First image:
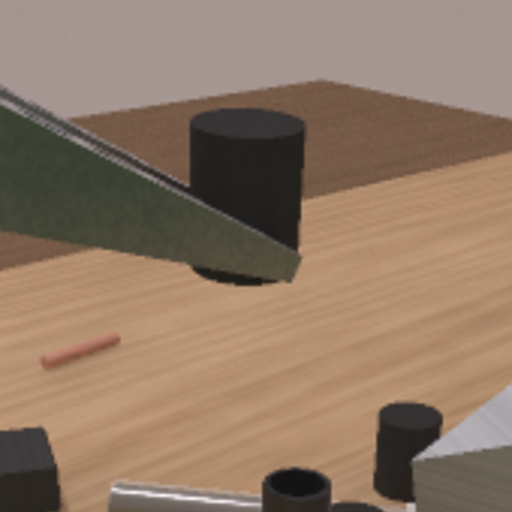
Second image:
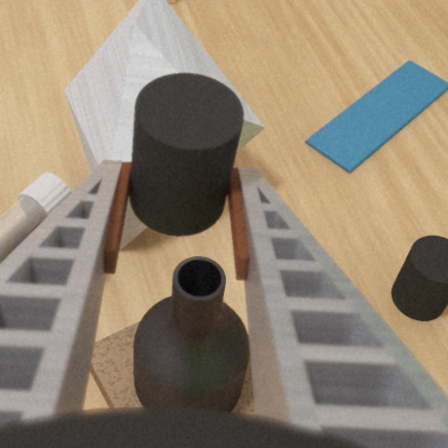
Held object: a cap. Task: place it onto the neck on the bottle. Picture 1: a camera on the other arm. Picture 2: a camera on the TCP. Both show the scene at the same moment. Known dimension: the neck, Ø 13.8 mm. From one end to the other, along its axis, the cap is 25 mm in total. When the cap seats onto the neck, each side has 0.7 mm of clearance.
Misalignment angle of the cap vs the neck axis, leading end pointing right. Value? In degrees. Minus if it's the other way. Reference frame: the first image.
-1

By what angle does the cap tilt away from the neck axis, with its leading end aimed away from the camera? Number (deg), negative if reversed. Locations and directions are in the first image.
+3

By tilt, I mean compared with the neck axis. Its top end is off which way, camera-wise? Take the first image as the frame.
Toward the camera.

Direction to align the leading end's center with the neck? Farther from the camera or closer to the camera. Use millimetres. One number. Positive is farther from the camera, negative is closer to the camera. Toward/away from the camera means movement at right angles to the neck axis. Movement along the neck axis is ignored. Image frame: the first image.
-2.6

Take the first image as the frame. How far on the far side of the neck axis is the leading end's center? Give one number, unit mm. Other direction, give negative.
+2.6
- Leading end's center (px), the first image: (243, 266)
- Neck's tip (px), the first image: (297, 482)
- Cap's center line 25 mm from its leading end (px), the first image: (248, 124)
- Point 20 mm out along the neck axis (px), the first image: (300, 389)
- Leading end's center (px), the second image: (177, 198)
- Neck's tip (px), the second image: (199, 277)
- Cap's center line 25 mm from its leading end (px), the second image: (189, 110)
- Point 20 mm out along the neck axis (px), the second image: (204, 231)
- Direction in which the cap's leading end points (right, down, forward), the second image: [-0.10, 0.65, 0.76]
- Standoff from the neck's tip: 42.9 mm
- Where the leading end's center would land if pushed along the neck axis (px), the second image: (170, 306)
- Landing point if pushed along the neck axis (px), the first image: (241, 475)

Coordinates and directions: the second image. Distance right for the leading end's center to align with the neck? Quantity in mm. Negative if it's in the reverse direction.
+6.7

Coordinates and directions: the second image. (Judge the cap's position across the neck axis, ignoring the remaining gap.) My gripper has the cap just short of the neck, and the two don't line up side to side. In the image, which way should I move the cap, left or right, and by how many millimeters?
Right, 6.7 mm
